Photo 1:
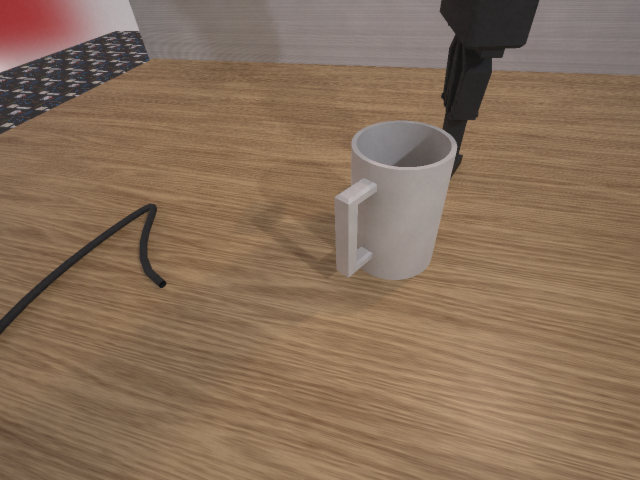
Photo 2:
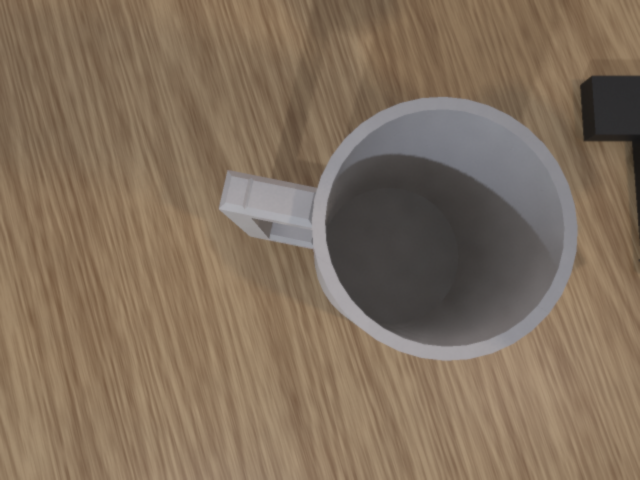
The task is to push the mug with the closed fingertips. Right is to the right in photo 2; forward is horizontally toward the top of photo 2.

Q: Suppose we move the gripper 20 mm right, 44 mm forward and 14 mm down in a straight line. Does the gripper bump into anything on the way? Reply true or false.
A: false
